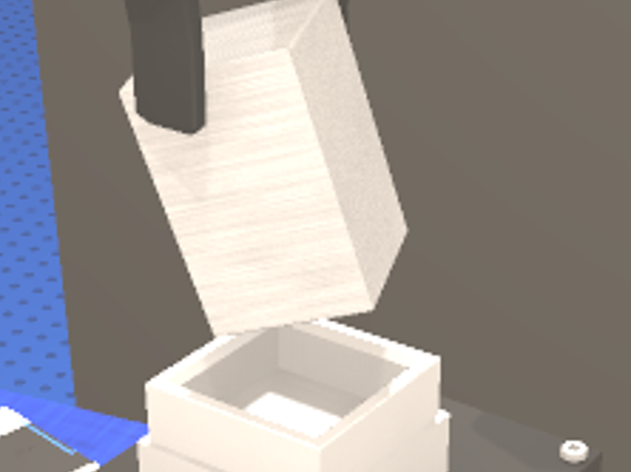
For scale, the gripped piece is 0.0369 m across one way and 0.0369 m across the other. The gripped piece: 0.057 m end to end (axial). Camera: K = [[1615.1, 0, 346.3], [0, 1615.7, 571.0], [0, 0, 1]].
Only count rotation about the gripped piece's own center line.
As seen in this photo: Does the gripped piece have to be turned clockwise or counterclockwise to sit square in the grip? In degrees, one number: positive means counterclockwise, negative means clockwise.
-20

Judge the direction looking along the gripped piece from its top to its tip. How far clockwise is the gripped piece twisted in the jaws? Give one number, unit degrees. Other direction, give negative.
-20
